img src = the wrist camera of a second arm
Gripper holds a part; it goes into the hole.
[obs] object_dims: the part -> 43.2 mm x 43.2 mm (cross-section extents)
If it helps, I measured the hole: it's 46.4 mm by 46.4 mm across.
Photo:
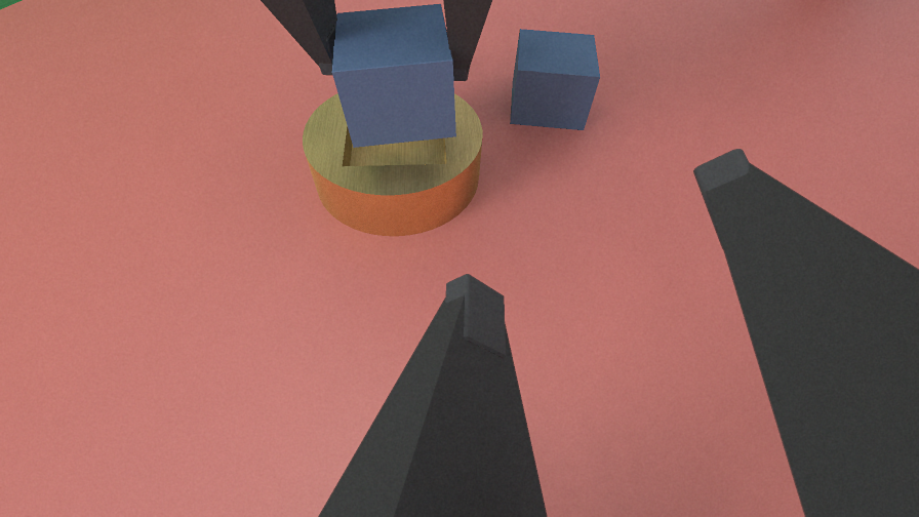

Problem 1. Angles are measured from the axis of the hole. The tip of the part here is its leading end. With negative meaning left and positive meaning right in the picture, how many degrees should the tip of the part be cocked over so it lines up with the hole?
-3°
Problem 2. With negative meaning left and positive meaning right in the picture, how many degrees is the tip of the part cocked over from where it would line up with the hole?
3°
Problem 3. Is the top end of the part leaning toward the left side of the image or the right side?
Left side
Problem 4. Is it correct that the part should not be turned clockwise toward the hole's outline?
No
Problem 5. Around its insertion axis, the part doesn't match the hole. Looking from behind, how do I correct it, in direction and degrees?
Clockwise by 3°
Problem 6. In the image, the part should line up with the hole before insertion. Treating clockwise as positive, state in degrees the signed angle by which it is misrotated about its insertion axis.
-3°
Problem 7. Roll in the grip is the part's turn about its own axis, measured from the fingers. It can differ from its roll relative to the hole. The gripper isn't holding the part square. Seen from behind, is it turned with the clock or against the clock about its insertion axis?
It's turned against the clock.
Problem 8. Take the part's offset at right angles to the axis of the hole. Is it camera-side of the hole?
Yes.
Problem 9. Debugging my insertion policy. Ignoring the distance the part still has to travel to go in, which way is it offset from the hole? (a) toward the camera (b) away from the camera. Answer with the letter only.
a
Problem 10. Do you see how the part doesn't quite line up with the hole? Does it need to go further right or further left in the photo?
It needs to go further left.
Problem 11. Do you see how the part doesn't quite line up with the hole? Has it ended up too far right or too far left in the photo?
It's ended up too far right.
